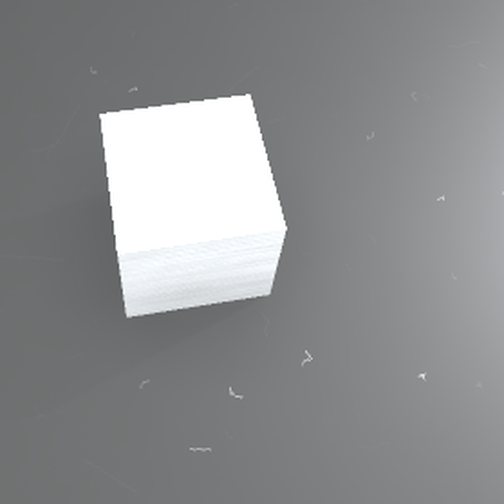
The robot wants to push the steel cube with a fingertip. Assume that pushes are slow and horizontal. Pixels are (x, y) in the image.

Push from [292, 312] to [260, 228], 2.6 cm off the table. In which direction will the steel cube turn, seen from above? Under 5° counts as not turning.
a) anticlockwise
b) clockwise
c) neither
a

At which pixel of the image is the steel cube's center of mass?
[187, 207]

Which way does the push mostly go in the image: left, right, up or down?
up
